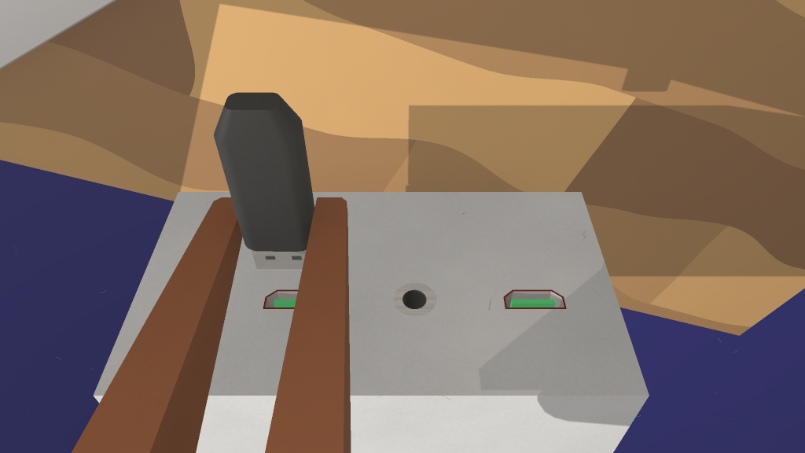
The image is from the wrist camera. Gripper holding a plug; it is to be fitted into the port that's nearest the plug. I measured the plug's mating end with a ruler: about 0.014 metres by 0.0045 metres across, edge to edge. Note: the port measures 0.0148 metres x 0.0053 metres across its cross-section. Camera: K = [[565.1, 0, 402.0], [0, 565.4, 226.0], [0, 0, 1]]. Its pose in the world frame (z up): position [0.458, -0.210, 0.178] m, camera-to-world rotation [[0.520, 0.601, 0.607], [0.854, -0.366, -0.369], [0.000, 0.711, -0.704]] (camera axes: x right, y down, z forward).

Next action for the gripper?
It's lined up and straight, so push it straight in.
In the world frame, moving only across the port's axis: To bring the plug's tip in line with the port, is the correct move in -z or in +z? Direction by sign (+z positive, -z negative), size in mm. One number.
0.2
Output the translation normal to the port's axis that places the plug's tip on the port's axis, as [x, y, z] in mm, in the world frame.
[0.0, -0.1, 0.2]
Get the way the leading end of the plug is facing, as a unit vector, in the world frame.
[0.85, -0.52, 0.00]
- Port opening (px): (295, 299)
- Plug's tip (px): (287, 262)
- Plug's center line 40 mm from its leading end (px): (257, 124)
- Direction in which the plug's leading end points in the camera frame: [0.00, 0.70, 0.71]
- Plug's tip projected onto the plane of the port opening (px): (295, 298)
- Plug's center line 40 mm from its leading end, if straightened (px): (257, 124)
